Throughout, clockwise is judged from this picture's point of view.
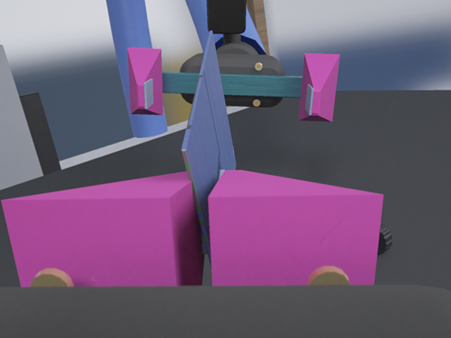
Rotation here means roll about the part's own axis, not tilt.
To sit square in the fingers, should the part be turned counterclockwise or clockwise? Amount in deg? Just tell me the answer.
7.4° clockwise
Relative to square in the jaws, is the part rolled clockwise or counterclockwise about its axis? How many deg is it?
7.4° counterclockwise
